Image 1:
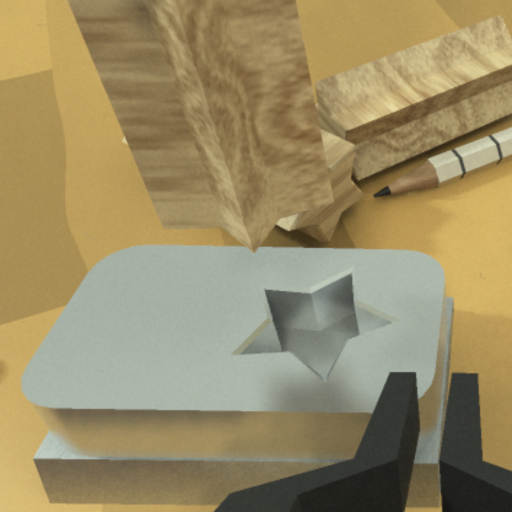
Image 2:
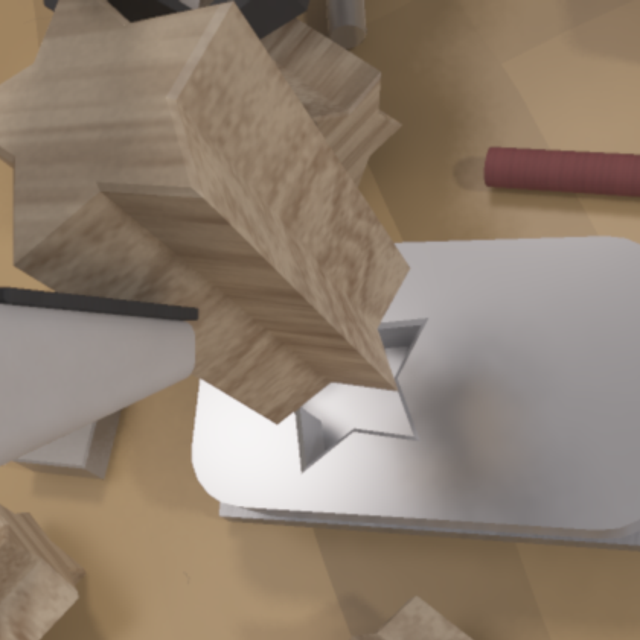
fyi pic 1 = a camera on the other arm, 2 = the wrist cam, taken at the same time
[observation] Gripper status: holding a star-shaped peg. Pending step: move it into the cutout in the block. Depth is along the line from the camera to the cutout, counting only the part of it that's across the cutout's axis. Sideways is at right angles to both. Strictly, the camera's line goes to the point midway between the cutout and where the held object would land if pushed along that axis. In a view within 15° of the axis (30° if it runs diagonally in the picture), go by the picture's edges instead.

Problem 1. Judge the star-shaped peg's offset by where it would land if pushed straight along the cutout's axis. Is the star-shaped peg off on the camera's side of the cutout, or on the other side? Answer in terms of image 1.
the other side

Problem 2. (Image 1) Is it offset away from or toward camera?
Away

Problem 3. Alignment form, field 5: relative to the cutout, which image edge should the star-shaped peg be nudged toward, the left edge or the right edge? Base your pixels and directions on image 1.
Right edge
